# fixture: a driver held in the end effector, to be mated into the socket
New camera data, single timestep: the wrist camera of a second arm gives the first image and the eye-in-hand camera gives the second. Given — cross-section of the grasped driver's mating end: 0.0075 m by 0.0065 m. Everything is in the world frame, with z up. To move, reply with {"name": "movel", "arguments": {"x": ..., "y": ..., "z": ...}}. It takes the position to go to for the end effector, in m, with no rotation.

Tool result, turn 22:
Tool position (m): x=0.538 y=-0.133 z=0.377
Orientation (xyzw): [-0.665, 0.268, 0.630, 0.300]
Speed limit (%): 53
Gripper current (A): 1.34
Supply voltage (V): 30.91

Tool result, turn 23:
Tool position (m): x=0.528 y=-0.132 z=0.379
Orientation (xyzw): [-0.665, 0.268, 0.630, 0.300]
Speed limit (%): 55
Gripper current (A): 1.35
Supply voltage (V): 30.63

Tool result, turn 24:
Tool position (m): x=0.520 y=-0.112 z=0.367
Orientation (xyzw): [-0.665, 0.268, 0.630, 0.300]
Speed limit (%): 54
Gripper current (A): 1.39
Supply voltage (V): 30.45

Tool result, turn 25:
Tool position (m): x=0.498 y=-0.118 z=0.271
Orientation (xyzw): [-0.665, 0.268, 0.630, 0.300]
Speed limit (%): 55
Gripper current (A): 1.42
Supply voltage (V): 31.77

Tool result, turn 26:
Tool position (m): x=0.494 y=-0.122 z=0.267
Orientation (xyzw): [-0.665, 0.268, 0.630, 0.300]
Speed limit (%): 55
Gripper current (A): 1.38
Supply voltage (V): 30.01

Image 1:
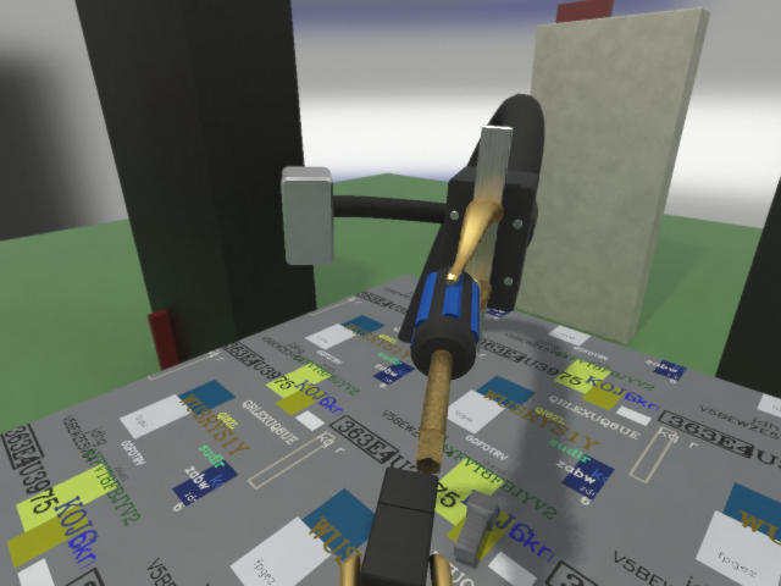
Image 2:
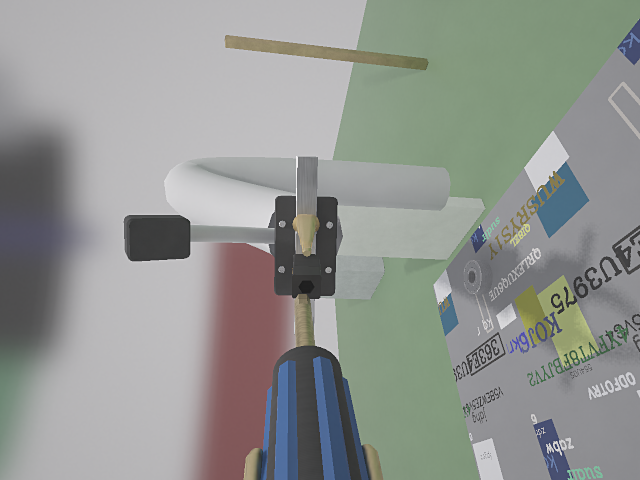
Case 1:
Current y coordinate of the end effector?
-0.122
